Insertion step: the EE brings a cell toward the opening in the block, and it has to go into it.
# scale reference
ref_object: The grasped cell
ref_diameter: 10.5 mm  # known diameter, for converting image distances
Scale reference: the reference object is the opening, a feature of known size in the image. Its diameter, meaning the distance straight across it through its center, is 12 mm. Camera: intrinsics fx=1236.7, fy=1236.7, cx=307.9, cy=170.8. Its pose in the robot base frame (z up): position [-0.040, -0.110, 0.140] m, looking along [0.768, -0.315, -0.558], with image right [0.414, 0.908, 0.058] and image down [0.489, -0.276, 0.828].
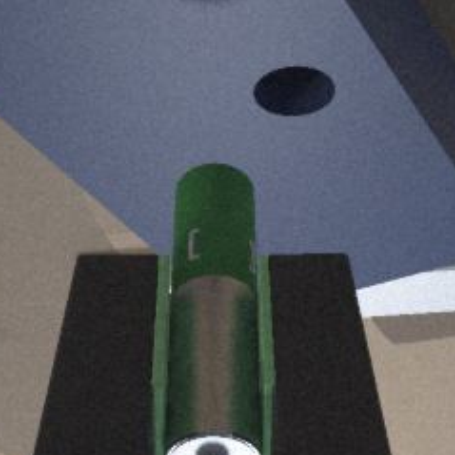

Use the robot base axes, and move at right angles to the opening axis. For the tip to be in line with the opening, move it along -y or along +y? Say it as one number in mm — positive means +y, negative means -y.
+9
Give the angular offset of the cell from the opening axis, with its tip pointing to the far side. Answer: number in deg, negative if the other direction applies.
+15.6
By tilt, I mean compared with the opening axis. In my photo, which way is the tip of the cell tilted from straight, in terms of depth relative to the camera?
Away from the camera
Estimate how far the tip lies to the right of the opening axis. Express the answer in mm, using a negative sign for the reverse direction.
-12
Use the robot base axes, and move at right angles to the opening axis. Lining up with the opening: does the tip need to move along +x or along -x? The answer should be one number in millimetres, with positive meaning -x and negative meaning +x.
-9
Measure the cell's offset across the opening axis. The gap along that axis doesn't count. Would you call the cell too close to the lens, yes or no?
Yes
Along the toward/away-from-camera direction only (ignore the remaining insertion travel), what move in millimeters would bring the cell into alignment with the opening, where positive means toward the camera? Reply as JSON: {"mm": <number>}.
{"mm": -5}
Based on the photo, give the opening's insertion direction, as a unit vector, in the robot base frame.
[0.00, 0.00, -1.00]
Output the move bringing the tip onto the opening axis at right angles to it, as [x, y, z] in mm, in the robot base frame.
[9.0, 8.6, 0.0]
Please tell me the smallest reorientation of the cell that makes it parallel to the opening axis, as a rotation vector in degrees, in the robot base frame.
[6, 14, 0]
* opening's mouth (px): (294, 91)
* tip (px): (215, 191)
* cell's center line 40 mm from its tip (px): (213, 434)
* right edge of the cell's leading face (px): (252, 189)
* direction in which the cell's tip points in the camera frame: [-0.05, -0.65, 0.76]
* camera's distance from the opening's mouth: 18.0 cm
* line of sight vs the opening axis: 52.4 degrees
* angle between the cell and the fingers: 6.7 degrees
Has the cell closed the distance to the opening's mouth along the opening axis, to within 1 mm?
no
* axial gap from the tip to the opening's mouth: 20 mm
